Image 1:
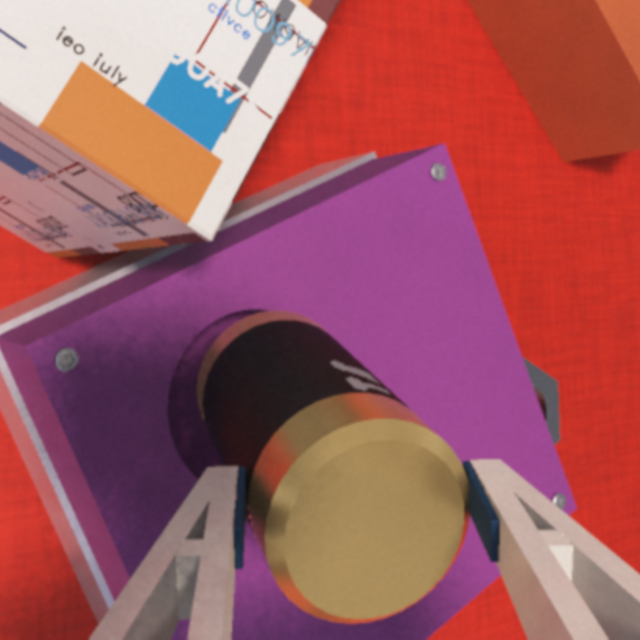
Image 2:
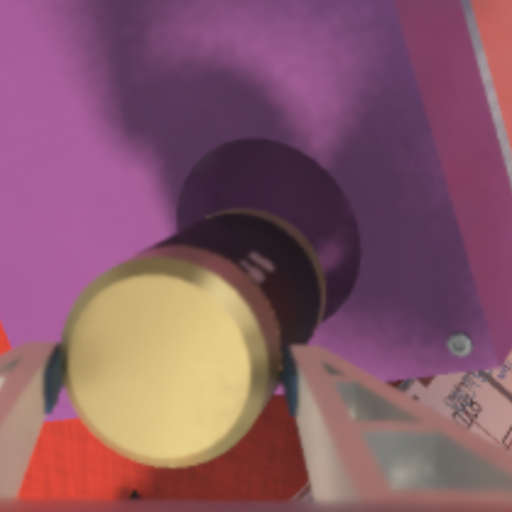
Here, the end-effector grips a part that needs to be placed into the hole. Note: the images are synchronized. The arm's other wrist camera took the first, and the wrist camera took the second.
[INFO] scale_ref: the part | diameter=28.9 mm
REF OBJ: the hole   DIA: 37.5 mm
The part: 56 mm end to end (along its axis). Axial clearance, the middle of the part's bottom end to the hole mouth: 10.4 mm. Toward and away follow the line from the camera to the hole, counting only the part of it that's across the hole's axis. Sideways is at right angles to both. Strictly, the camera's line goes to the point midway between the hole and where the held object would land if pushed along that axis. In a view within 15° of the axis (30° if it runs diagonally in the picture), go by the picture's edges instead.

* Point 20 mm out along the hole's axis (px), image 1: (303, 414)
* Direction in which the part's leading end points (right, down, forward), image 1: [-0.26, -0.16, 0.95]
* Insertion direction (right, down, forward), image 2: [0.48, -0.40, 0.78]
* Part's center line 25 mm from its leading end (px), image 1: (306, 432)
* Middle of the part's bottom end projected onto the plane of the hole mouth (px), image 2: (272, 267)
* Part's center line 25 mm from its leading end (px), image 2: (213, 318)
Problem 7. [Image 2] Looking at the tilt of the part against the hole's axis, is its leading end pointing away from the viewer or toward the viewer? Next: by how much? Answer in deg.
19° away
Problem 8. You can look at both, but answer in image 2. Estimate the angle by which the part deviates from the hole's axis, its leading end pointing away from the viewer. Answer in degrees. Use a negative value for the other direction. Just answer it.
+19
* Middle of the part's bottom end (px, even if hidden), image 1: (269, 380)
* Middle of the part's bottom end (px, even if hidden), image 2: (246, 288)
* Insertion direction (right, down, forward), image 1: [-0.48, 0.07, 0.87]
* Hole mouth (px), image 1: (253, 401)
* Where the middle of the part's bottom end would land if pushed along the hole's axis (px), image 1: (244, 374)
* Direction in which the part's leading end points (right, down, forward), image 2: [0.24, -0.22, 0.94]
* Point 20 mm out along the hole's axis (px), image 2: (212, 277)
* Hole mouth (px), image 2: (265, 238)
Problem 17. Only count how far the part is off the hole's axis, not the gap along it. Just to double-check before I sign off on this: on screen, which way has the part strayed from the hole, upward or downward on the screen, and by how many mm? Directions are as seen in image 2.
Downward, 5.1 mm
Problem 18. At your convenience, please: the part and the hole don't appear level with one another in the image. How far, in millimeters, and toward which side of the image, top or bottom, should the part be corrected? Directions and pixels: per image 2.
Toward the top, 5.1 mm
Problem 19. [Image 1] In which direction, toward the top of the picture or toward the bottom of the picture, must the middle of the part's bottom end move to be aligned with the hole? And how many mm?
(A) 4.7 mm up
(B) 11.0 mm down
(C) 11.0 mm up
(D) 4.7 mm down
D
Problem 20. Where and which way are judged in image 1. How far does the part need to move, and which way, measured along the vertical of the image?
4.7 mm toward the bottom
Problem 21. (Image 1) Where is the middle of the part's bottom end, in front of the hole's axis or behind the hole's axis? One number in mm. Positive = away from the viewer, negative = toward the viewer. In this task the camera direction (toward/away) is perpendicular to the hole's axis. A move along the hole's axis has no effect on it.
-3.3
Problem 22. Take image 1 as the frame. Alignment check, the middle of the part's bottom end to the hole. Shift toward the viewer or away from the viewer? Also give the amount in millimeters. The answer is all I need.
3.3 mm away
